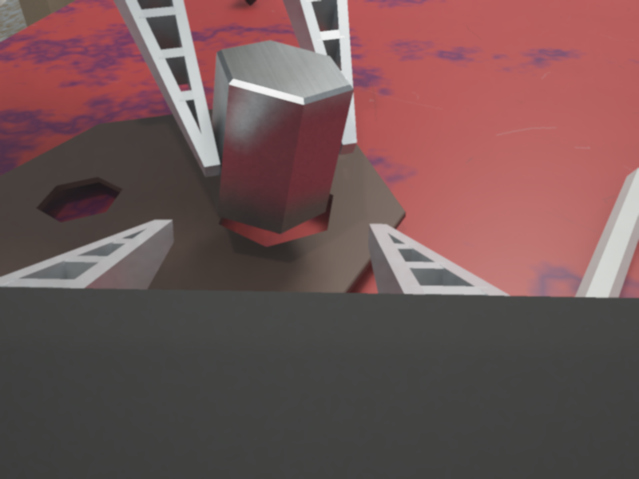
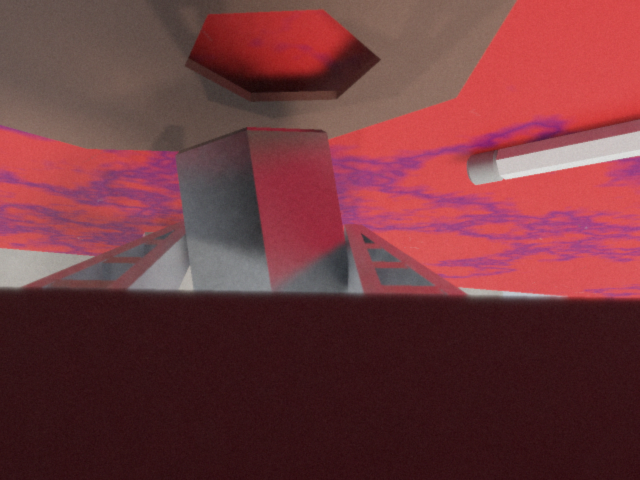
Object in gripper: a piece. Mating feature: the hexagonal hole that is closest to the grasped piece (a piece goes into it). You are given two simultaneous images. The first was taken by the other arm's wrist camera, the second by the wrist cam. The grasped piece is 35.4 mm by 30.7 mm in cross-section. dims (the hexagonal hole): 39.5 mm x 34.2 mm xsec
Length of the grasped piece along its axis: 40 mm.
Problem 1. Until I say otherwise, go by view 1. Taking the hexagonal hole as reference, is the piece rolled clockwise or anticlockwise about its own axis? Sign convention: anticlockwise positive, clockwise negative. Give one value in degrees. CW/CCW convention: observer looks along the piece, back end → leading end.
24
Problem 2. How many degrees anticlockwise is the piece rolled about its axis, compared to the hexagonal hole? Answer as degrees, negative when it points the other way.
24
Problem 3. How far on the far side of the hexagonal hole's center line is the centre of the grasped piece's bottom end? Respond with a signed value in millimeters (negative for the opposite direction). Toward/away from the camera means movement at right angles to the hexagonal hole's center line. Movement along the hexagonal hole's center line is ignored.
-13.9
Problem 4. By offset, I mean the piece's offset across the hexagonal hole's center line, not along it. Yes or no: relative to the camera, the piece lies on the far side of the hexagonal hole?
No
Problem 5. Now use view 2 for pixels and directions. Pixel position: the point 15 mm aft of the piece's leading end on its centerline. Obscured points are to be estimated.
(265, 218)
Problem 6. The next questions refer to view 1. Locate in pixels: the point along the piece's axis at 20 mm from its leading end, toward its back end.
(274, 136)
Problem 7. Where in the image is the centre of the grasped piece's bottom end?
(265, 197)
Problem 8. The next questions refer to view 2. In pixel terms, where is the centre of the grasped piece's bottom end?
(254, 151)
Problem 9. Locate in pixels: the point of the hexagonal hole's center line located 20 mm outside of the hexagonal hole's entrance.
(278, 158)
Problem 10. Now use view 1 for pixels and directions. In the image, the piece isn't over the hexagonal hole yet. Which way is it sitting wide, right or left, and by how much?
Left, 3.4 mm
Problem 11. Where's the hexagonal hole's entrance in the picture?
(277, 209)
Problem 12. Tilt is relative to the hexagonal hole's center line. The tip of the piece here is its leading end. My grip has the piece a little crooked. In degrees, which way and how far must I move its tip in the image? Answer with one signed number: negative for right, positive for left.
-11°
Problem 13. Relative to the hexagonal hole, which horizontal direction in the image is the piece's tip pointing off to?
Left
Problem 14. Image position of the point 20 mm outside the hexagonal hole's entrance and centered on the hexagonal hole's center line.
(274, 154)
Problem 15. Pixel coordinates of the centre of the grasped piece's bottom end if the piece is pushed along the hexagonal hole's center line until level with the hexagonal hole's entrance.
(269, 235)
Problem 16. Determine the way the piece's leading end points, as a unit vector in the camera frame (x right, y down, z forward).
[-0.18, 0.76, 0.62]
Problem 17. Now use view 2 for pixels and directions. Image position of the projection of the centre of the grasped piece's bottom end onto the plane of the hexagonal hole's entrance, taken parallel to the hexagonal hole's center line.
(257, 91)
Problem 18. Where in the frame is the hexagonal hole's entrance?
(281, 62)
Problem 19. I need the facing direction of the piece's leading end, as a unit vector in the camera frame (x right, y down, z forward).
[-0.16, -0.98, 0.11]
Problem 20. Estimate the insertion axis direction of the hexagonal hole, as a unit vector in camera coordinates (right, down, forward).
[0.02, -0.98, 0.20]
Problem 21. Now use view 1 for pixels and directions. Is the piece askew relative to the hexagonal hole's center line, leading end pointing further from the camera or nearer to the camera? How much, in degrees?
3° further
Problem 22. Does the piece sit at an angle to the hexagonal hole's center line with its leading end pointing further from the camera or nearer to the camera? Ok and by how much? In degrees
3° further
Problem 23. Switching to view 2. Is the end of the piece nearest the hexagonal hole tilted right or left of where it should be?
left
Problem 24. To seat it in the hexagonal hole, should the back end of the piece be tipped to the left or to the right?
left
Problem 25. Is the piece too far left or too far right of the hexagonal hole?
left
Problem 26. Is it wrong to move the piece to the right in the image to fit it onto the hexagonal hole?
No
